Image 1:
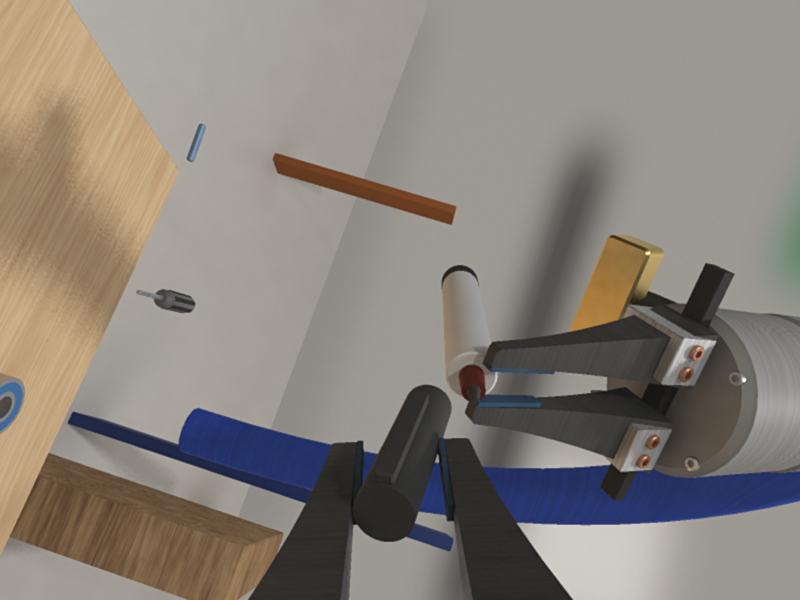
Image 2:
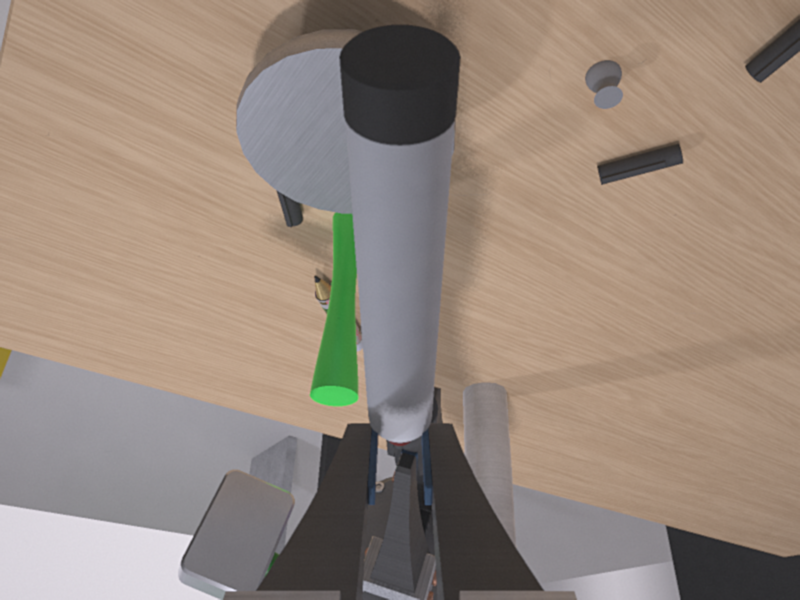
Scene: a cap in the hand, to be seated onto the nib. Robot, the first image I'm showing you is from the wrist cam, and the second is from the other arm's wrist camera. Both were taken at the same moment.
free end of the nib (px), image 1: (474,401)
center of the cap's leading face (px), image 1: (428,405)
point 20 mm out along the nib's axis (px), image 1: (479,440)
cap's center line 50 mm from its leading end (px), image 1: (384,512)
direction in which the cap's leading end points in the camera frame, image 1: [0.22, -0.28, 0.93]
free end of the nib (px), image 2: (400,445)
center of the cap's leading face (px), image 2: (415,408)
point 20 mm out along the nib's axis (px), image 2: (400,477)
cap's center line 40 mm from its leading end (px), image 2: (413,449)
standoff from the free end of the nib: 1.7 mm
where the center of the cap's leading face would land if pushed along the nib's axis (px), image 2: (415,405)
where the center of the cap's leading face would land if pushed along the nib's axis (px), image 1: (428,402)
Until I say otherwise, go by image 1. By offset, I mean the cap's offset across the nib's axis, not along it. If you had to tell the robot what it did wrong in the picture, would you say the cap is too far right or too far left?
I'd say it's too far left.
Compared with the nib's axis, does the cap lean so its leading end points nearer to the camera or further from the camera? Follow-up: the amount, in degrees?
further, 3°
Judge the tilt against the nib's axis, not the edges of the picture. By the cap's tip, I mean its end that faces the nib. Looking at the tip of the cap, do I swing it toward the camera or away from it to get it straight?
Toward
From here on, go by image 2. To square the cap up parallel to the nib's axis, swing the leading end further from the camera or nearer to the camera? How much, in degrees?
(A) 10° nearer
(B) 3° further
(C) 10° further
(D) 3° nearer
C
